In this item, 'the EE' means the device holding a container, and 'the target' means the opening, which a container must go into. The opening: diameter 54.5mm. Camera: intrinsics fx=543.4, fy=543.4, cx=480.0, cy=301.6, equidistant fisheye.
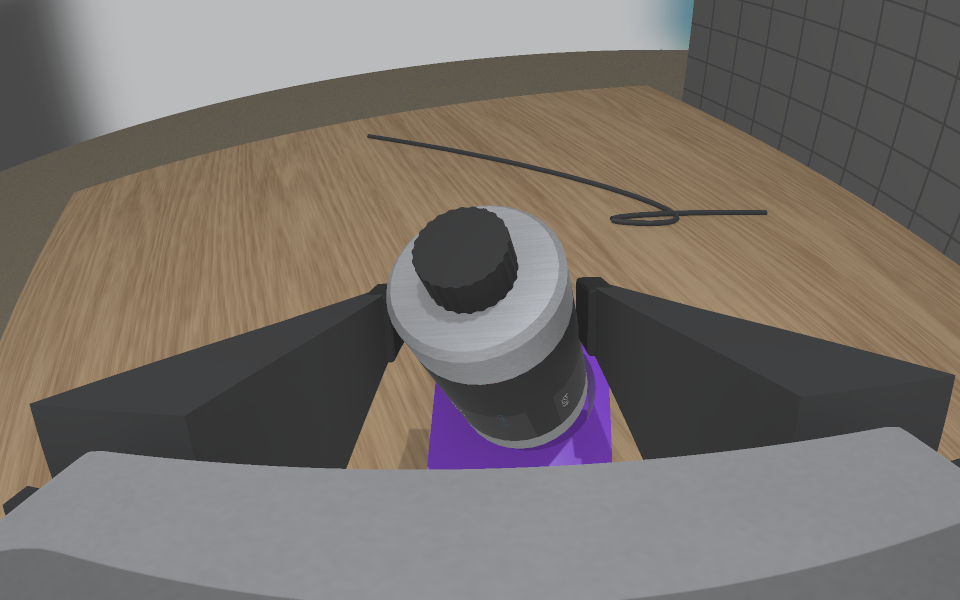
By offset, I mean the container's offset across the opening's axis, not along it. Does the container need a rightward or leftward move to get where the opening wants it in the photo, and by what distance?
Rightward, 1.5 mm

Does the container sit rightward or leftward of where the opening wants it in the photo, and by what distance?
Leftward, 1.5 mm

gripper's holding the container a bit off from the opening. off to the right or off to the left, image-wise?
to the left

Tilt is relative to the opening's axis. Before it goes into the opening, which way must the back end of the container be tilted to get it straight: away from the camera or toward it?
The back end must be tilted 2° away from the camera.

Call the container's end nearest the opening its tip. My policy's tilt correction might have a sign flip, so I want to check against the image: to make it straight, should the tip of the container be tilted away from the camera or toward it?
The tip should be tilted toward the camera.

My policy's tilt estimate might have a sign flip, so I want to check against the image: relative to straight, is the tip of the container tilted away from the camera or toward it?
The tip is tilted away from the camera.

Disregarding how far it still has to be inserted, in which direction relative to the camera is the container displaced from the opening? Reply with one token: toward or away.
toward

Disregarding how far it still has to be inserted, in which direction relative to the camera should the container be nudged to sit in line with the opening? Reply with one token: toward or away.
away

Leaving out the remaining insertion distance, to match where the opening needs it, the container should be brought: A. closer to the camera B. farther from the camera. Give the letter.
B

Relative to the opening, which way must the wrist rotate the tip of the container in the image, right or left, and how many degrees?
Left, 12 degrees
